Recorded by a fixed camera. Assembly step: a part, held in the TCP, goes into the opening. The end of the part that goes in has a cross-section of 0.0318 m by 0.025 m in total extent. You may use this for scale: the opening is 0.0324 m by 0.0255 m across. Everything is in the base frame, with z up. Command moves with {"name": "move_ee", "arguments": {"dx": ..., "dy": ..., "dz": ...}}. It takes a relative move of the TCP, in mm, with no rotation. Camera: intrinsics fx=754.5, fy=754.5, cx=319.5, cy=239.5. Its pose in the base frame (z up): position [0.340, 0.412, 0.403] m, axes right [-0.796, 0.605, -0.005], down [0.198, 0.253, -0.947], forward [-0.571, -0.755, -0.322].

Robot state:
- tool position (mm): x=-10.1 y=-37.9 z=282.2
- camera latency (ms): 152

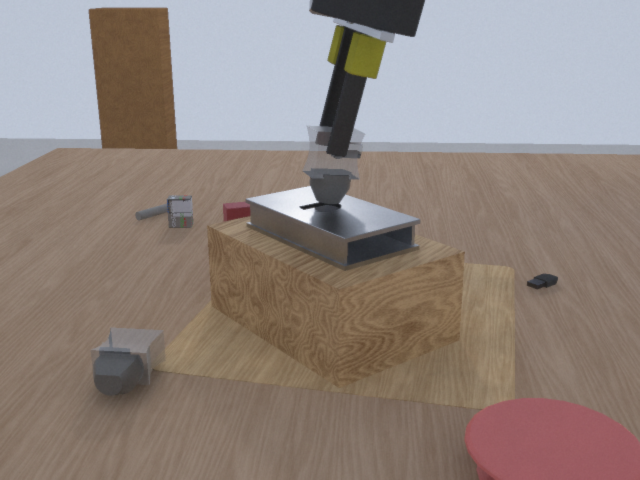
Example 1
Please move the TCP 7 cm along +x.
{"name": "move_ee", "arguments": {"dx": 70.0, "dy": 0.0, "dz": 0.0}}

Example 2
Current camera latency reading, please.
152 ms
